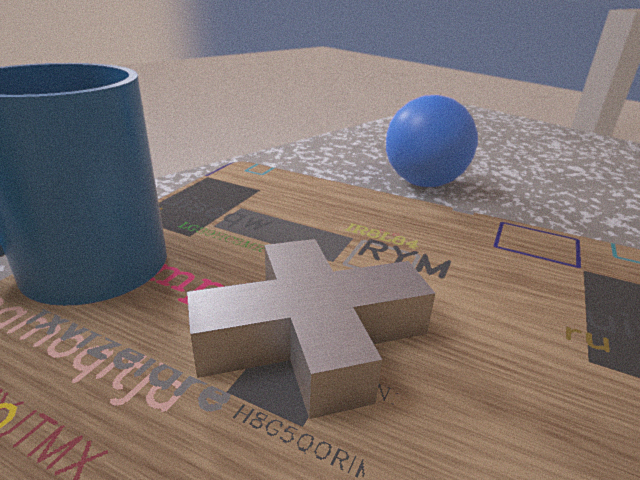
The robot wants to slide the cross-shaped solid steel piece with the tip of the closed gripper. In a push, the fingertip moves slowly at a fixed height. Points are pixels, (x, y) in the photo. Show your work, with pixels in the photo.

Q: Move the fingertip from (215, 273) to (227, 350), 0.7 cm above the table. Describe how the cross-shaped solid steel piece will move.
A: Center of mass: (312, 313)
Looking along the push, its line passes 3.8 cm right of the center of mass.
Pushing on the right turns it counterclockwise.
Answer: It slides, and turns counterclockwise by about 40° (seen from above).
